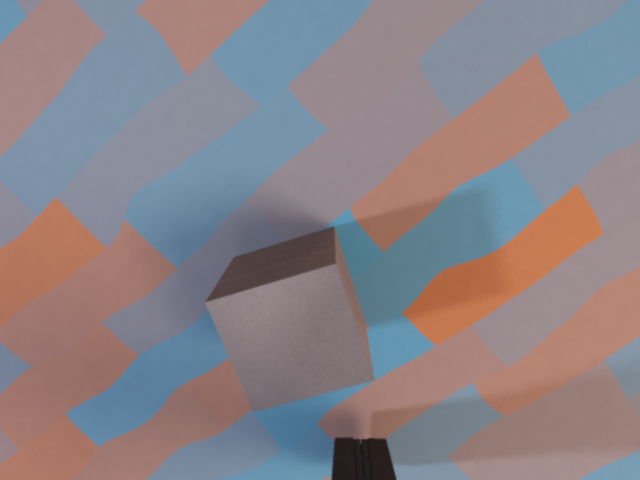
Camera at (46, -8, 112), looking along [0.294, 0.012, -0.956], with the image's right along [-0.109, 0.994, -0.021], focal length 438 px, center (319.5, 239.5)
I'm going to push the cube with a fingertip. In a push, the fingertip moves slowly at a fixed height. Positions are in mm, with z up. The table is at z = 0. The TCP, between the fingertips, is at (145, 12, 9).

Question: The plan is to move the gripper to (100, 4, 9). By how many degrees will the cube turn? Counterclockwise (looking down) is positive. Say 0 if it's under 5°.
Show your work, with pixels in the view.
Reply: The push goes from (359, 465) to (350, 324).
In the view, it goes mostly up.
The center of mass is at (296, 312). Projected to the push's height, it's at (298, 302).
The push's line passes right of the center of mass.
Pushing up, right of the center of mass, turns it counterclockwise.
Answer: 27

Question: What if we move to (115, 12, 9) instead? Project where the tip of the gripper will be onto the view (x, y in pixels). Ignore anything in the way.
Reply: (373, 379)
